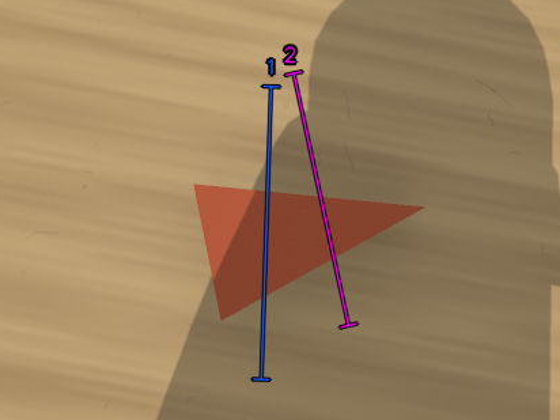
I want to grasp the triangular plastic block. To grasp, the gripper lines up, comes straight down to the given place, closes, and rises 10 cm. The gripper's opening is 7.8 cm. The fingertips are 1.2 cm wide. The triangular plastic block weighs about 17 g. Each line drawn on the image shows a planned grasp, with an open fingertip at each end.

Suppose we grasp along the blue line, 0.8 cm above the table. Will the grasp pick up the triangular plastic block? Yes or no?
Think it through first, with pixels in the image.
Open fingertips: (261, 379) and (271, 86)
Way in: clear.
The fingers overlap it by 1.3 cm from their tips.
Width at the pads: 2.8 cm
Once gripped, the pads press on it about 15° from head-on.
Weight: about 17 g
Center of mass: (278, 236), 0.4 cm horizontally from the middle of where it's gripped
The pads can hold that.
Answer: Yes
